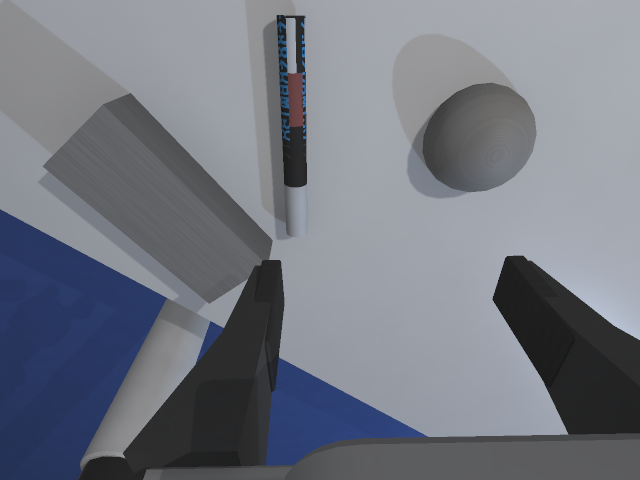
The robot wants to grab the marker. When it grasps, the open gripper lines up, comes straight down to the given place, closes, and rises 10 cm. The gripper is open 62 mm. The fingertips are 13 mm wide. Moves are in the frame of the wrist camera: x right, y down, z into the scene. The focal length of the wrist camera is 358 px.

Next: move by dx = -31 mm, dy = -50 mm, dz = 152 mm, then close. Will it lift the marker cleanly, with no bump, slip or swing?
Yes.

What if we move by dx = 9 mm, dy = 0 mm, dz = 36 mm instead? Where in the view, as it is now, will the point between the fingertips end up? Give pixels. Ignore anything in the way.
[394, 269]

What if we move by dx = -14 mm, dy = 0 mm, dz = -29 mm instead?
[352, 295]

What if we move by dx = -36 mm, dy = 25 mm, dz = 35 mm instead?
[280, 335]

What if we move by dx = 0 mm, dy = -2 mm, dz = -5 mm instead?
[394, 275]
